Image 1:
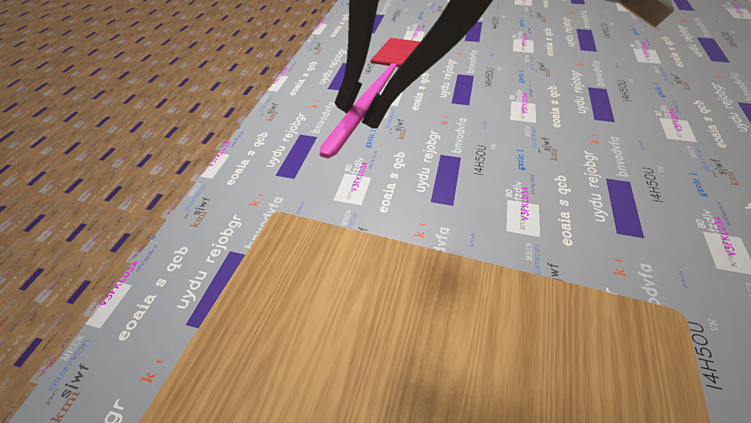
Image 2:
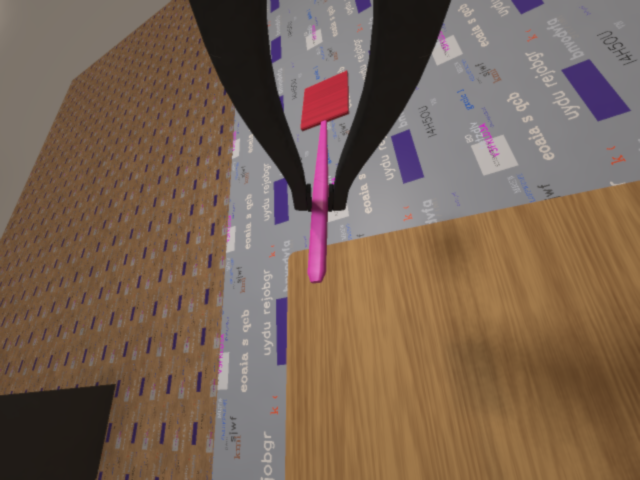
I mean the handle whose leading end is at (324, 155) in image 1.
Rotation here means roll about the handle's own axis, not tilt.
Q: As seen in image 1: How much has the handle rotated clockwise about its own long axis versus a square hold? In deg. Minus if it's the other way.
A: -25

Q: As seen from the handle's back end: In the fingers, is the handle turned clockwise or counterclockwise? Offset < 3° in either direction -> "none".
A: Clockwise

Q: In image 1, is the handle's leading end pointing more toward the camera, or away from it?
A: Toward

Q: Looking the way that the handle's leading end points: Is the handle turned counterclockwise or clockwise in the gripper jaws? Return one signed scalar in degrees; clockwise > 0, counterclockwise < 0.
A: +25
